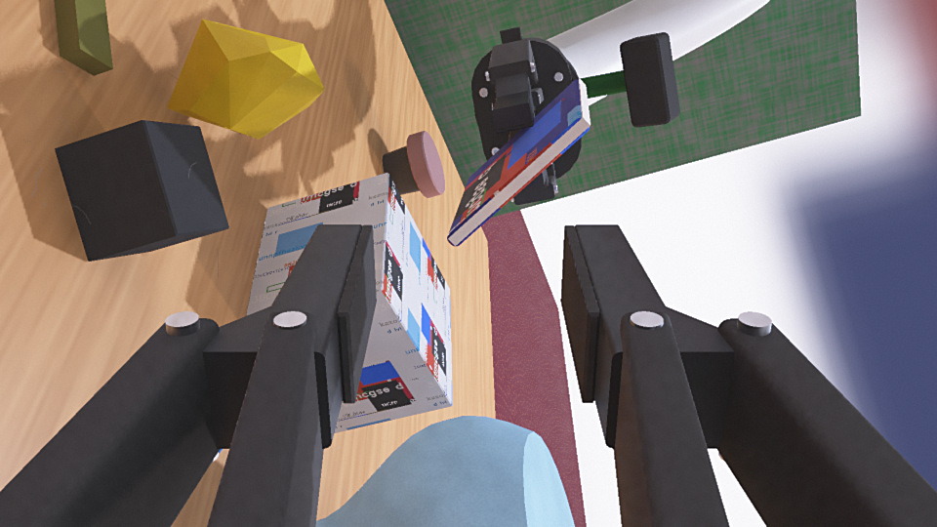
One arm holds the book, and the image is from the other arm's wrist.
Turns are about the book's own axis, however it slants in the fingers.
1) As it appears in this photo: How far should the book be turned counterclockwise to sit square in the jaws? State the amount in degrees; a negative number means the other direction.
-32
